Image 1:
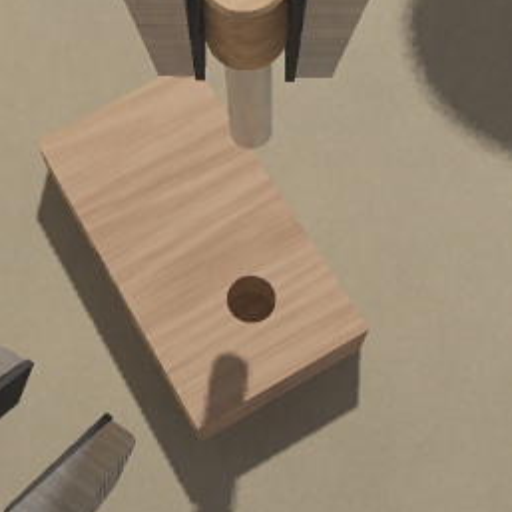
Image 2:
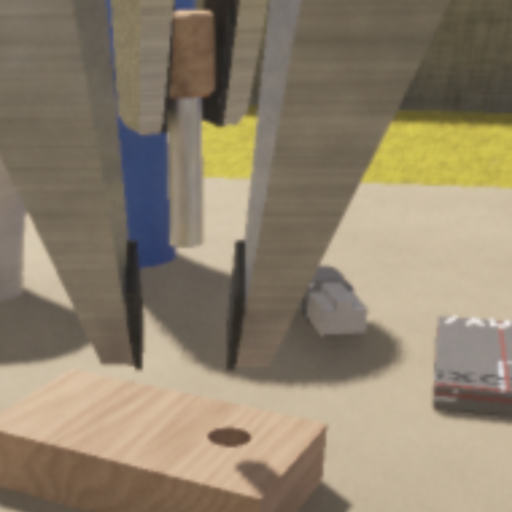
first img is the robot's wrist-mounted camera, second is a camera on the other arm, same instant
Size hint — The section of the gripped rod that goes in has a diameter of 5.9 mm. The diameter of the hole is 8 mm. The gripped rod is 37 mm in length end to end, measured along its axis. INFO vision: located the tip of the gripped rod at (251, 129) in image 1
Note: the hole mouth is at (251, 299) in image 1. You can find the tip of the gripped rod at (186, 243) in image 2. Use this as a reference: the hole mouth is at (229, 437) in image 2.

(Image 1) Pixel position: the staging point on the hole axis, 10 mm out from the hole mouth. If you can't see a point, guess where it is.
(251, 280)
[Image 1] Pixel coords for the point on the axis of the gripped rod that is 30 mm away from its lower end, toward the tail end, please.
(246, 11)
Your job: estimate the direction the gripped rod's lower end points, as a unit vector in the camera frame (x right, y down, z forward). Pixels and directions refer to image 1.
[0.07, 0.39, 0.92]
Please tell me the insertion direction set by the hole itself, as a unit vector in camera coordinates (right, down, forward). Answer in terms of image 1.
[0.05, 0.39, 0.92]
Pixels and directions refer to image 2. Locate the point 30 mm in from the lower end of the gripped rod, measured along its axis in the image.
(183, 59)
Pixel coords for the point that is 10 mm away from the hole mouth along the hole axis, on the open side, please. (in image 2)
(231, 386)
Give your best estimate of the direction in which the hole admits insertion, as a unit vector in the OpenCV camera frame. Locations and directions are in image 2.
[0.02, 0.88, 0.47]
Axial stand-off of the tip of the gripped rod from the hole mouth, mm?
32.0 mm
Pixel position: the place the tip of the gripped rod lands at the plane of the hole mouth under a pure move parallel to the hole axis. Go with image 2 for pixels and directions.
(185, 408)
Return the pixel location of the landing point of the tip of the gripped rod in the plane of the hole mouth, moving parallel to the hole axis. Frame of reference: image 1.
(249, 214)
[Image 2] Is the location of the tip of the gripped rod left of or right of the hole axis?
Left
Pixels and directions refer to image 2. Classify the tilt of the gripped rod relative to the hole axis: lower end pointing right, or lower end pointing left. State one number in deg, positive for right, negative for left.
1
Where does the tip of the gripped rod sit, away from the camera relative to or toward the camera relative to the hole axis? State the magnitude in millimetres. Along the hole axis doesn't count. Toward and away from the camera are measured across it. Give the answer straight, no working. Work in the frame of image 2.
Away, 12.0 mm
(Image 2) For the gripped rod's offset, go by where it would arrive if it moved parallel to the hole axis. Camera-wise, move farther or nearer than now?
Nearer
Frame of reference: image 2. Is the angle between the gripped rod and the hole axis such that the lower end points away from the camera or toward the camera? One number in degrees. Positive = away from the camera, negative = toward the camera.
1
